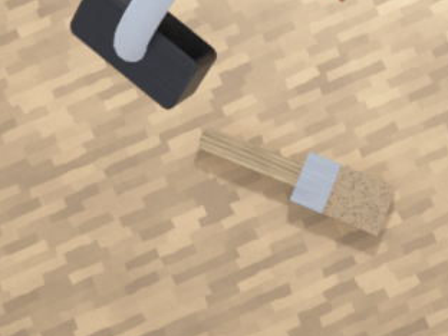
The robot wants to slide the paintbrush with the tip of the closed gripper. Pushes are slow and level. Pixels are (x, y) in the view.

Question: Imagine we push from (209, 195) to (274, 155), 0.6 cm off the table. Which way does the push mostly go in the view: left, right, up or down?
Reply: right

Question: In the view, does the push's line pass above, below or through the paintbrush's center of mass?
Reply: Above it

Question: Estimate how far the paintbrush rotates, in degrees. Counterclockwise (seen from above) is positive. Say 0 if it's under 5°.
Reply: -20
